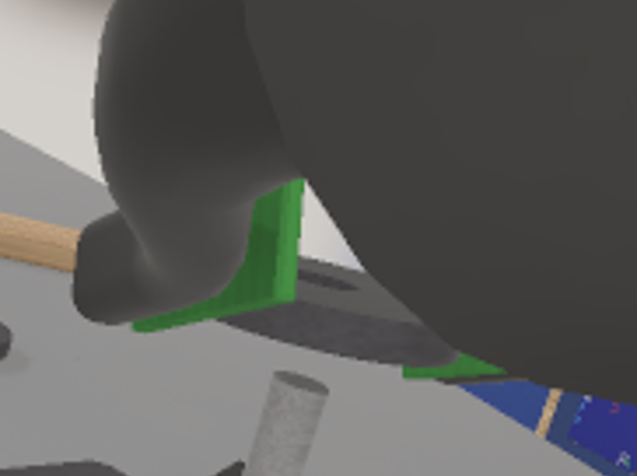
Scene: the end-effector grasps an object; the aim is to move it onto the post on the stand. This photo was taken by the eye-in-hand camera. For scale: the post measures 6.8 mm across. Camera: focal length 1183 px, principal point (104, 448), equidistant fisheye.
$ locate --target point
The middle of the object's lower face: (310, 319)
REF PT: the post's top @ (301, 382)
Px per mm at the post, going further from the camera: 2.0
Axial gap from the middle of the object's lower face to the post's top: 7.2 mm
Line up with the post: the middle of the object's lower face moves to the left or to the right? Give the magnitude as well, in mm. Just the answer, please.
Right, 1.2 mm
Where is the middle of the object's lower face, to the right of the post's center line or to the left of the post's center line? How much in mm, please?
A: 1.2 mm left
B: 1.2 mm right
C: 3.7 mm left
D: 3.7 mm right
A
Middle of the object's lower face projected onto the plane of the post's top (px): (292, 377)
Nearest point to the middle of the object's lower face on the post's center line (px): (319, 323)
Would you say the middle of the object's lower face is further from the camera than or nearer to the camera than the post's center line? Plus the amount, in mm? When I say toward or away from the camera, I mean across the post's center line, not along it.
Further, 0.9 mm
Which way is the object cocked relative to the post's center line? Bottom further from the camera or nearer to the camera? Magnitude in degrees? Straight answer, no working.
Nearer, 1 degree
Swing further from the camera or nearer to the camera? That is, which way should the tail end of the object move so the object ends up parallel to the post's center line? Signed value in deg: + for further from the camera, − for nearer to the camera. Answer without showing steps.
-1
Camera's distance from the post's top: 13.7 cm
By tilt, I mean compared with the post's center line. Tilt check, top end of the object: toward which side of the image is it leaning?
Left
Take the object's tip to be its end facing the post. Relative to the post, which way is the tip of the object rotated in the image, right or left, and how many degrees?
Right, 3 degrees
